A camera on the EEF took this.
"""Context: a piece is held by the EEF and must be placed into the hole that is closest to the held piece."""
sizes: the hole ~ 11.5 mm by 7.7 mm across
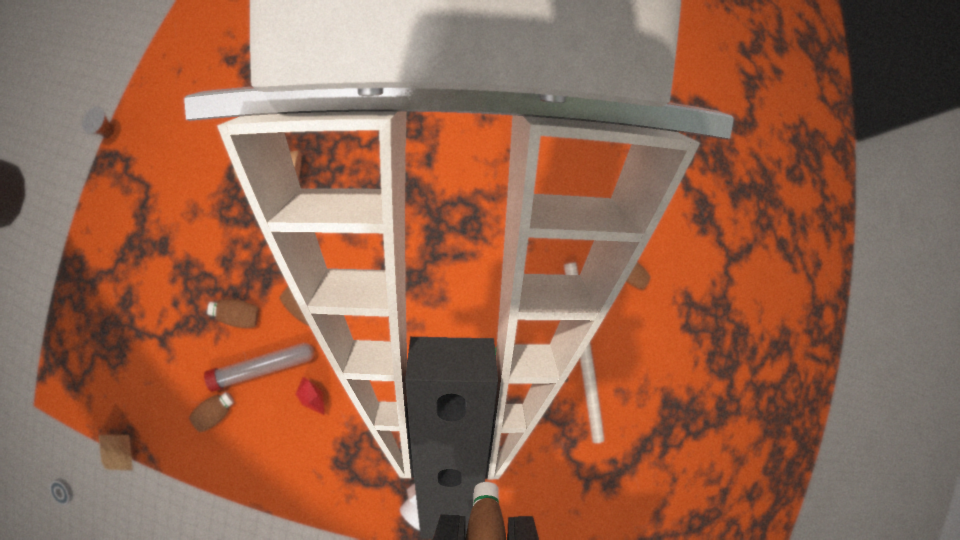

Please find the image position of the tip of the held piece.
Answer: [485, 491]

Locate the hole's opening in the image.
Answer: [449, 478]

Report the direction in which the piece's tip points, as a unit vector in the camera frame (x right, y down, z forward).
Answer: [0.01, -0.48, 0.88]

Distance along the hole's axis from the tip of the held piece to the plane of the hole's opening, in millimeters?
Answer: 8.5 mm

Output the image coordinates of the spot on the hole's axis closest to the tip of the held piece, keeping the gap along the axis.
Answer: [449, 501]

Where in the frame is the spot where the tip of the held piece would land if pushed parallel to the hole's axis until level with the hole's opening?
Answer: [484, 468]

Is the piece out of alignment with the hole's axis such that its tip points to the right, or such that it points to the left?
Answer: right

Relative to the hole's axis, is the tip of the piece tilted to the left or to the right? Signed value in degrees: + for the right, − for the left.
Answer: +3

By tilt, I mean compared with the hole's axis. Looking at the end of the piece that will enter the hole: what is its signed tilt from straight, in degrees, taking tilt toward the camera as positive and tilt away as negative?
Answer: -5°

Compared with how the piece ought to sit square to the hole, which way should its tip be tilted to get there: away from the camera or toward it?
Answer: Toward it

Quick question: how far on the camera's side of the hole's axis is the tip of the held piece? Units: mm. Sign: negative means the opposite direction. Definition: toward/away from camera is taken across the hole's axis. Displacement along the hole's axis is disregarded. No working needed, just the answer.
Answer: +5.9

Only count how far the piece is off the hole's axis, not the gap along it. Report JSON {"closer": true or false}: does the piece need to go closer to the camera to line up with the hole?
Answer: {"closer": false}

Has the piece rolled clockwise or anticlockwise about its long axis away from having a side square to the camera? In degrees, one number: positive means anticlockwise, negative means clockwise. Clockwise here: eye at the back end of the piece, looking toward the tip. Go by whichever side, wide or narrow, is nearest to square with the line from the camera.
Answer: -4
